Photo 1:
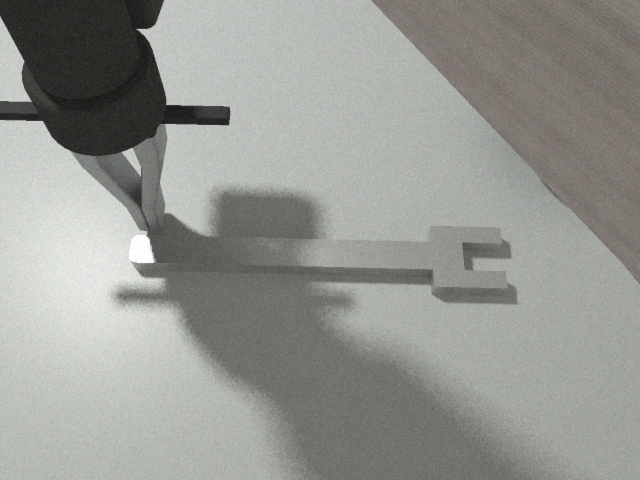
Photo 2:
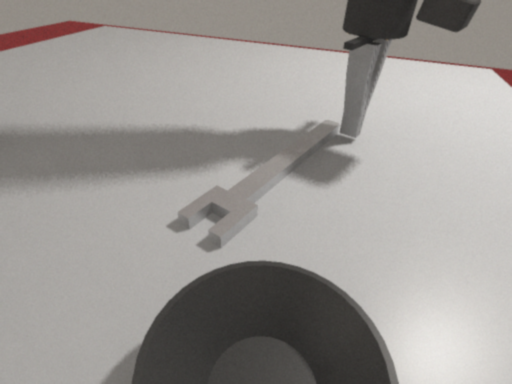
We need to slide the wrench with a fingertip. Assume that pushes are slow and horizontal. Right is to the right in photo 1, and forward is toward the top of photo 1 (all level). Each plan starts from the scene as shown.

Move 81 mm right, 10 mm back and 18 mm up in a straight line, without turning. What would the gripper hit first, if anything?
Nothing

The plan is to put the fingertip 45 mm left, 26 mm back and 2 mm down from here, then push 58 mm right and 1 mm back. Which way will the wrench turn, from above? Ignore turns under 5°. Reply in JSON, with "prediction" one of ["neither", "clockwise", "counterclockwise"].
{"prediction": "neither"}

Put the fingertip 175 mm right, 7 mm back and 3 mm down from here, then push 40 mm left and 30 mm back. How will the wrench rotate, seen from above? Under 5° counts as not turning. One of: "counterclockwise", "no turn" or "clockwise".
clockwise

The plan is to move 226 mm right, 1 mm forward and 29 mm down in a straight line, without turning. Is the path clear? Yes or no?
No

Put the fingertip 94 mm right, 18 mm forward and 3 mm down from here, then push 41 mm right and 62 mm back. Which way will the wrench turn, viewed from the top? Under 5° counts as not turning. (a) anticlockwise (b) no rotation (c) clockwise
b

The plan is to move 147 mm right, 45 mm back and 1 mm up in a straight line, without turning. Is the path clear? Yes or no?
No

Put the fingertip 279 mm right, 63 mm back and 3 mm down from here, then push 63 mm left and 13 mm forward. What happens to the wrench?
It slides along with almost no turn.

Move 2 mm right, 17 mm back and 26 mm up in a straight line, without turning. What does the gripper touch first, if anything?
Nothing

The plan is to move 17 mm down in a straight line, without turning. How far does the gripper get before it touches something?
About 8 mm
